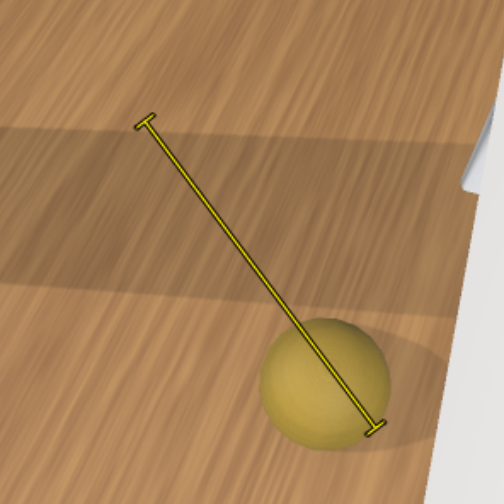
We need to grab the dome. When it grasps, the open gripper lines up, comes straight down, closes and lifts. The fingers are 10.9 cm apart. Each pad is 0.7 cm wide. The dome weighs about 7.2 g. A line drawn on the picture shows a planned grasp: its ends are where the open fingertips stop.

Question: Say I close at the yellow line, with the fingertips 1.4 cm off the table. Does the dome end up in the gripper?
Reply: No
